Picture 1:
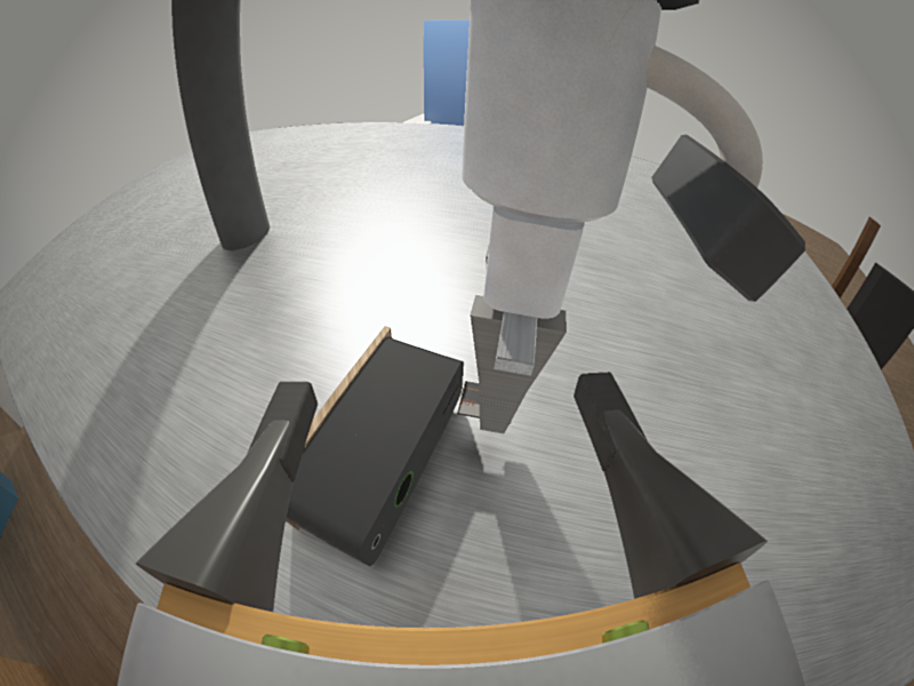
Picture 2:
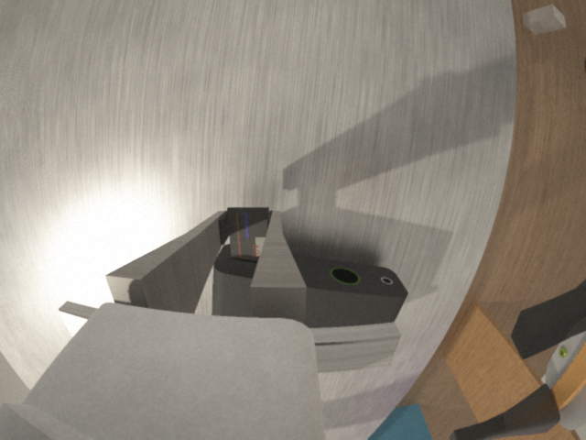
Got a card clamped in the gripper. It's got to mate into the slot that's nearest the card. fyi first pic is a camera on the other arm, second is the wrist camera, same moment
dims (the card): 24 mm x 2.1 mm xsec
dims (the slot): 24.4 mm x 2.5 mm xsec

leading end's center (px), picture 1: (460, 396)
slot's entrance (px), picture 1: (451, 399)
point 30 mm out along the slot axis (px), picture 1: (496, 414)
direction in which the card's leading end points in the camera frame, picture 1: [-0.98, -0.17, 0.11]
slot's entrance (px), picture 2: (249, 260)
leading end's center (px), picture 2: (250, 257)
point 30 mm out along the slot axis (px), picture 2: (255, 218)
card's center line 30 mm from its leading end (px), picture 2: (248, 210)
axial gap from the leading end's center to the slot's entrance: 6.8 mm
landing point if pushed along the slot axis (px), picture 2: (249, 267)
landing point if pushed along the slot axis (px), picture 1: (450, 393)
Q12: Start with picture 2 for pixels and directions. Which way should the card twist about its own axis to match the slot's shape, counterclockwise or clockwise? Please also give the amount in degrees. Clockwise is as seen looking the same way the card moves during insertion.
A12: 0.0 degrees
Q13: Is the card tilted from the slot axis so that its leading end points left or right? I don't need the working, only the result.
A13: right
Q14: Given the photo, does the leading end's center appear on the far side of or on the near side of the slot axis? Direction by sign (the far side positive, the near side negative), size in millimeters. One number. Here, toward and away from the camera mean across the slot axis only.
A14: -7.7
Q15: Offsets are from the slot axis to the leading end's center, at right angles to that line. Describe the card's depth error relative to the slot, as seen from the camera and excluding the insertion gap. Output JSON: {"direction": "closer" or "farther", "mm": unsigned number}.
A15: {"direction": "closer", "mm": 7.7}
